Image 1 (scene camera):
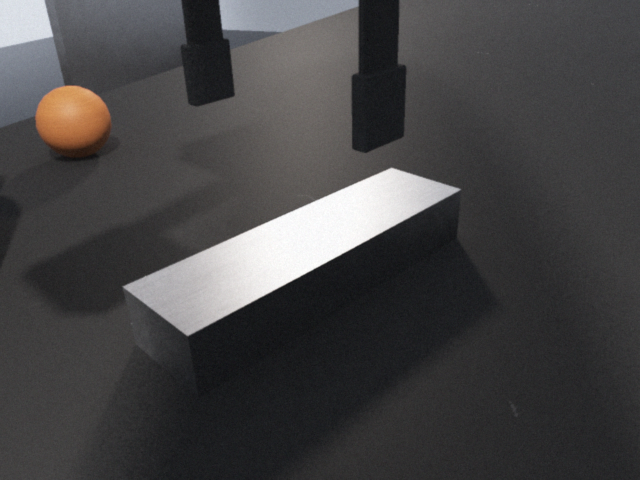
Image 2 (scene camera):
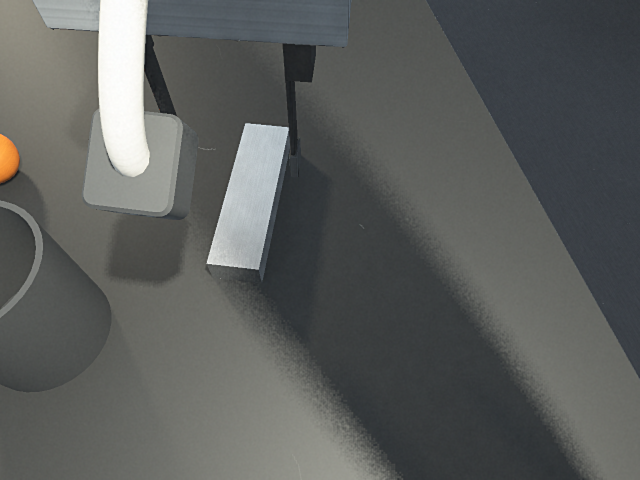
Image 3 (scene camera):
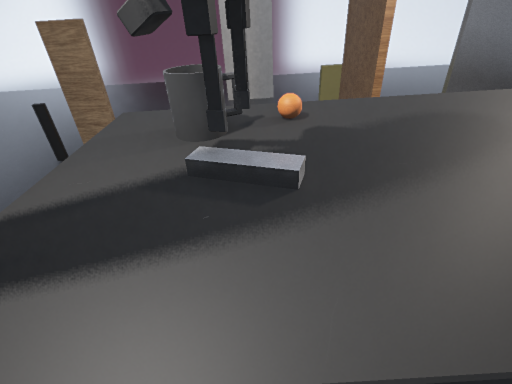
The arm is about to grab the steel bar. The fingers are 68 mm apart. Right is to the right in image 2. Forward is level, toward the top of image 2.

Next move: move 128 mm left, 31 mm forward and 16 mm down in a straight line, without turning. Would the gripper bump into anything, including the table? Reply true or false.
false
